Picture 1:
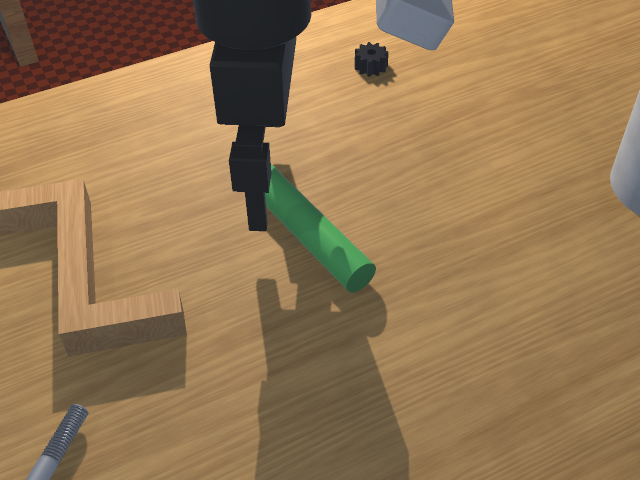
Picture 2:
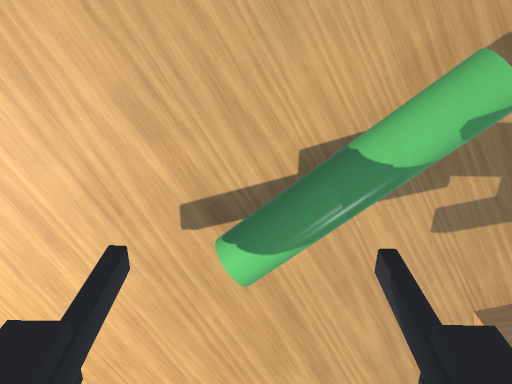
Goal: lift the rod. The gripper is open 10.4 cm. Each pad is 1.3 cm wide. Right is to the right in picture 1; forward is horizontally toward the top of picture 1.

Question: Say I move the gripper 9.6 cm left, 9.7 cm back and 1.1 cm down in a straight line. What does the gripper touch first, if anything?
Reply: The Z-shaped part
